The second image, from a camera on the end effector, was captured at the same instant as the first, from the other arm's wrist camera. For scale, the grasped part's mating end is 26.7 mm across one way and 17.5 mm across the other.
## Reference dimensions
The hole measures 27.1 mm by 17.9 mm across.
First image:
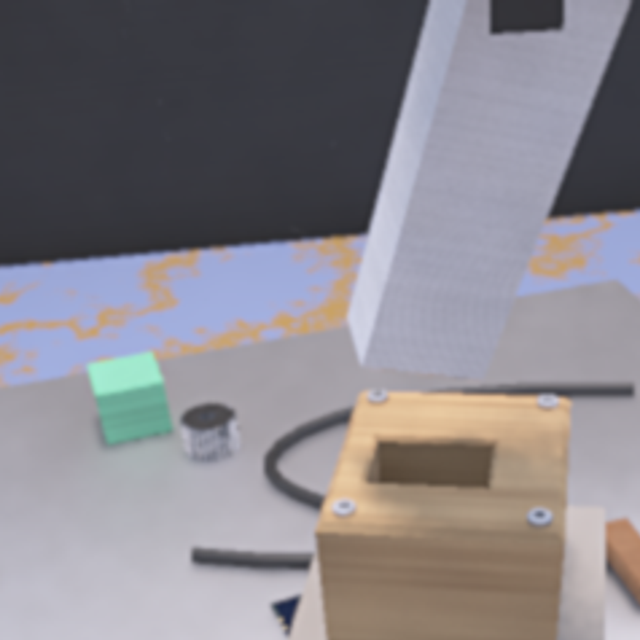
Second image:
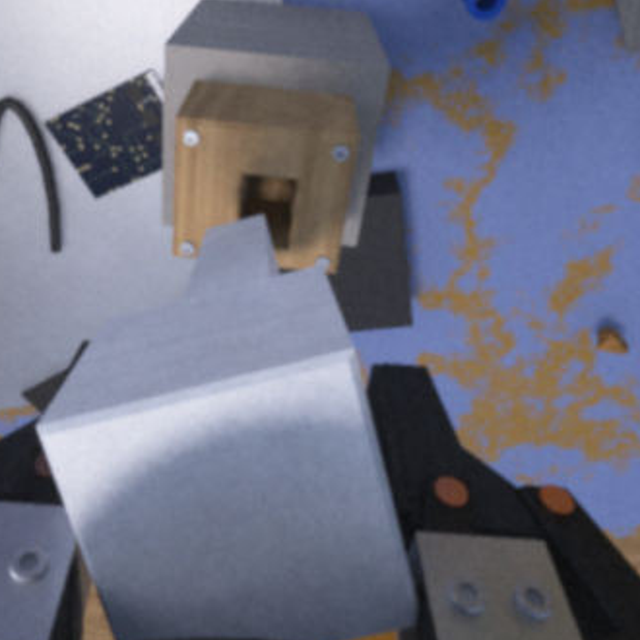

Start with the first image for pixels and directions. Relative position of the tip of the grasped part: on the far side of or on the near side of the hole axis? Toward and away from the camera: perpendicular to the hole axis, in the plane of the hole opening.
far side
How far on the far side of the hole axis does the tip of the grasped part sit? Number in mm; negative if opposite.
+4.8
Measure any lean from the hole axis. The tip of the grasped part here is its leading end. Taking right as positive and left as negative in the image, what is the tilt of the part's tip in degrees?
-17°
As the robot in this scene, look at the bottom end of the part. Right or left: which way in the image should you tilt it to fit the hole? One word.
right
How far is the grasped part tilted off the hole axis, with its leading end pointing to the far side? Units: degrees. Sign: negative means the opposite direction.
+5
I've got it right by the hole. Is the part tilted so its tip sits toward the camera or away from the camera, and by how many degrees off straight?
Tip away from the camera, 5°
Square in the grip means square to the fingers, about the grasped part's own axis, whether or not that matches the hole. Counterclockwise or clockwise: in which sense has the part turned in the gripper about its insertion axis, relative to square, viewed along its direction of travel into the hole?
Counterclockwise
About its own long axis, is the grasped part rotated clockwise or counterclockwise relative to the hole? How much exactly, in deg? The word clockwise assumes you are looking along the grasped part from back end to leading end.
counterclockwise, 20°
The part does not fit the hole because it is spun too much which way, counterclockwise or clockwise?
counterclockwise
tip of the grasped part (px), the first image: (413, 353)
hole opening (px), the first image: (430, 460)
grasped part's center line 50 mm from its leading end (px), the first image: (490, 114)
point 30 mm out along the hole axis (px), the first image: (428, 335)
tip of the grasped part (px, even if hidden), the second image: (246, 262)
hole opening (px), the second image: (266, 214)
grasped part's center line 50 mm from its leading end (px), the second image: (244, 324)
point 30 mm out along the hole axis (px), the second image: (261, 264)
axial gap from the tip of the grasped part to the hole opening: 23.7 mm
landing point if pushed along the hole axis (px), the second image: (252, 223)
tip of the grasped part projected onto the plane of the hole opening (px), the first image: (416, 449)
